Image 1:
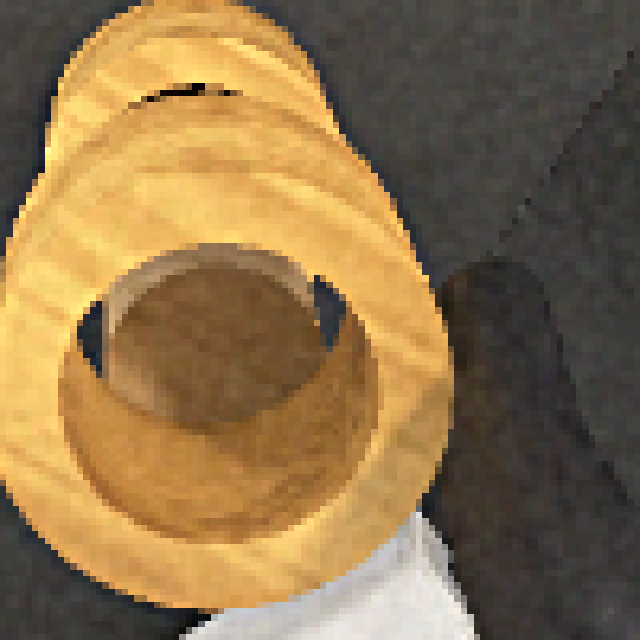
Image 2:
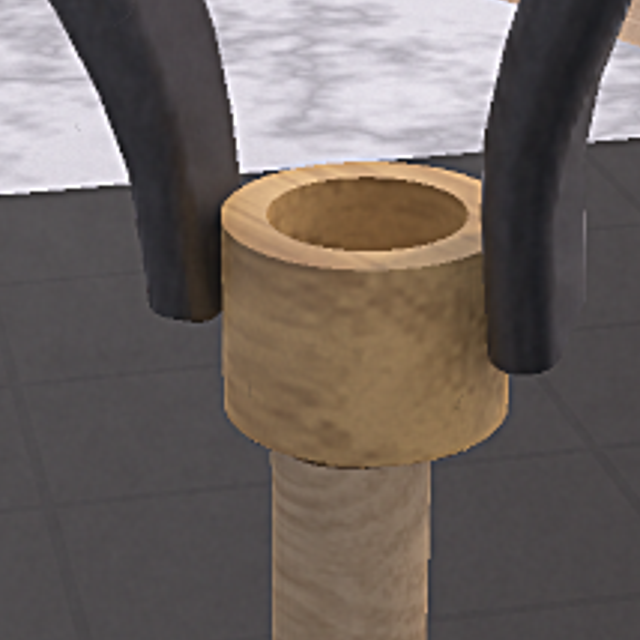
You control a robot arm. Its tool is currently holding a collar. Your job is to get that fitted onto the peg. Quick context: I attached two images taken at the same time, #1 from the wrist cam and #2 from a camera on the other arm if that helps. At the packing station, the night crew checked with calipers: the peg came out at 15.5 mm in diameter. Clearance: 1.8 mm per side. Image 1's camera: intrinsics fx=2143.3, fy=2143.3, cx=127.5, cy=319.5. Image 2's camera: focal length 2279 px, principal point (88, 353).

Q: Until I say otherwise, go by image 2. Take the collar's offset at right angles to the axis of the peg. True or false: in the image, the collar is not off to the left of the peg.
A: True

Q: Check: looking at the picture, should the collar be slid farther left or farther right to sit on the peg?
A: Farther left

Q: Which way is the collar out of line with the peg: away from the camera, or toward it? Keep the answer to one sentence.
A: It is out of line away from the camera.
